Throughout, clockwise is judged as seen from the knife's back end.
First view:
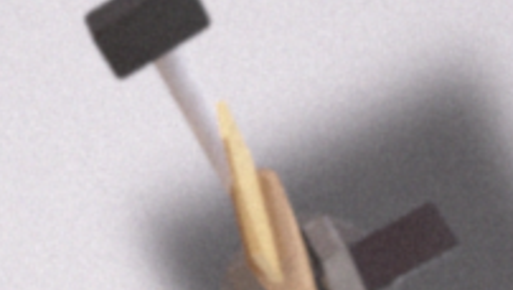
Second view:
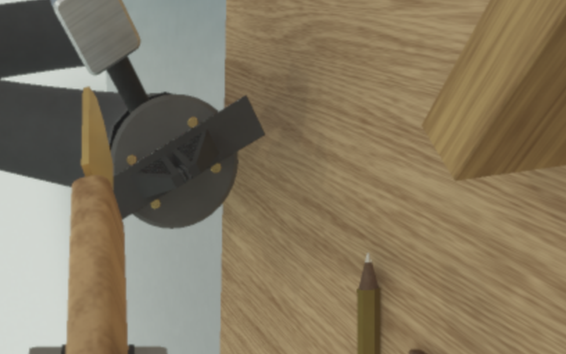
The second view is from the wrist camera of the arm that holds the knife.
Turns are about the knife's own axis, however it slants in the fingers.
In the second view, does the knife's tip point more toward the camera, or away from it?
Away
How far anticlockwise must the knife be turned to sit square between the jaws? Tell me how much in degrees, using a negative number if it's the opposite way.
-15
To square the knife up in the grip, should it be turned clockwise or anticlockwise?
Clockwise
